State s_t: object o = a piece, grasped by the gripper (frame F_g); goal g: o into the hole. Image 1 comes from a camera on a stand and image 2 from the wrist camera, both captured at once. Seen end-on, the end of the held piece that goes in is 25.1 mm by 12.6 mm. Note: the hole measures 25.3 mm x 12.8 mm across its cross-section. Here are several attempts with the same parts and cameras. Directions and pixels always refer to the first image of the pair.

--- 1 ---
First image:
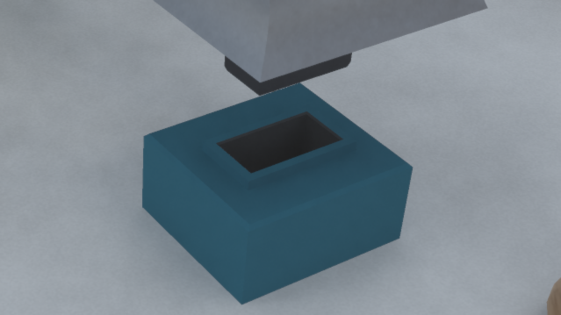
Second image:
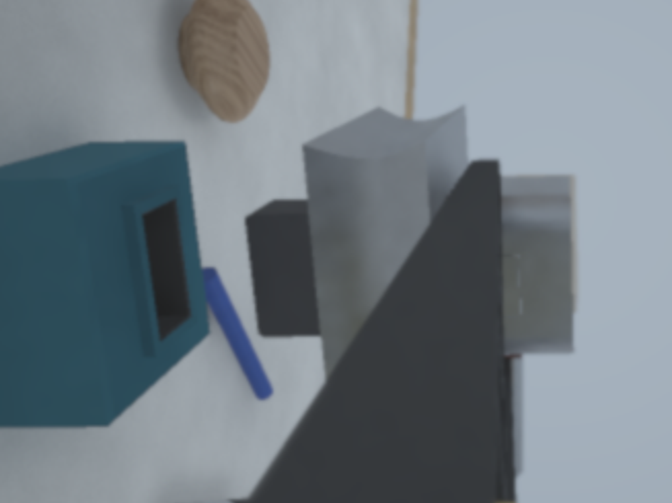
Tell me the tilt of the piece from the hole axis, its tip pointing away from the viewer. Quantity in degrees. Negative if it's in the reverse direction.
0

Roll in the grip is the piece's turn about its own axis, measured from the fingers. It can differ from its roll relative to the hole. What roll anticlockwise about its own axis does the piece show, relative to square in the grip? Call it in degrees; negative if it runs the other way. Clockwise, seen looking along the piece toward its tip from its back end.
-19

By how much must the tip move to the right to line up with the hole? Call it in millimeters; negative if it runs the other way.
0.0

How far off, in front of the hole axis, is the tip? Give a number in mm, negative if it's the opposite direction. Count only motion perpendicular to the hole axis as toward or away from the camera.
0.0

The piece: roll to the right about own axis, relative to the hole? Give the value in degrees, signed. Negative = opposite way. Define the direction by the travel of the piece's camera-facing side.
0
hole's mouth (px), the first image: [279, 141]

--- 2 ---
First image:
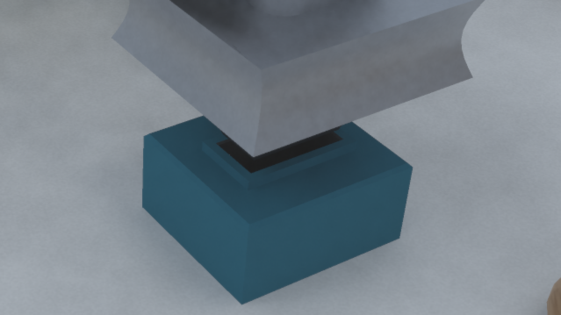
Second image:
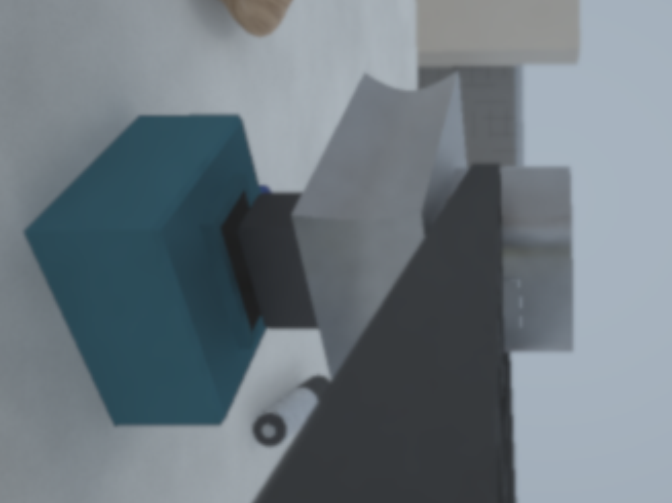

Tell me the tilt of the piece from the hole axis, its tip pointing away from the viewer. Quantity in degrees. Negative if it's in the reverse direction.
0

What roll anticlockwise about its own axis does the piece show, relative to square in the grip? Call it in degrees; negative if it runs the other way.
0

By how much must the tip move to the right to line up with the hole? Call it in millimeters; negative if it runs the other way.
0.0

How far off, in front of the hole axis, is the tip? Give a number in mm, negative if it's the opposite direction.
0.0

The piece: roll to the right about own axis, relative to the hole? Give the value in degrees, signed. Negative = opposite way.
0
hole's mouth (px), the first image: [279, 141]

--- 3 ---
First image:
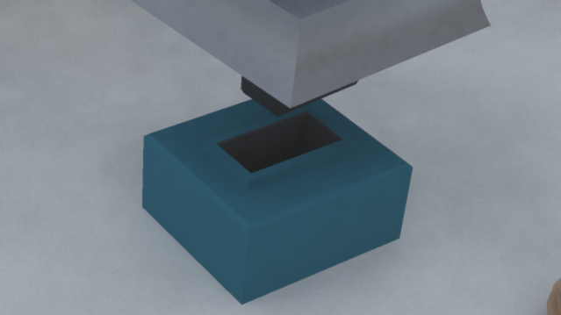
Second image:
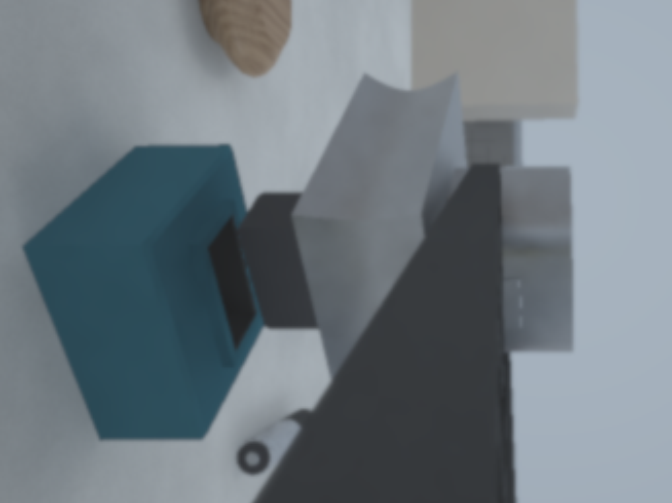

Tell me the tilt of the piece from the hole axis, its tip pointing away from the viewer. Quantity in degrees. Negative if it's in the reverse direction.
0

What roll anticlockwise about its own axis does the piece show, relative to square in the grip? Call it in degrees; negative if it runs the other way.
0

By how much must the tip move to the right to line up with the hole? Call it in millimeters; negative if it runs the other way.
-3.3

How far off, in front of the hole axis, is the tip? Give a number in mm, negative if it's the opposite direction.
-9.0

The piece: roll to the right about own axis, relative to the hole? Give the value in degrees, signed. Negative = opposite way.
4
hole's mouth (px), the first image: [279, 141]
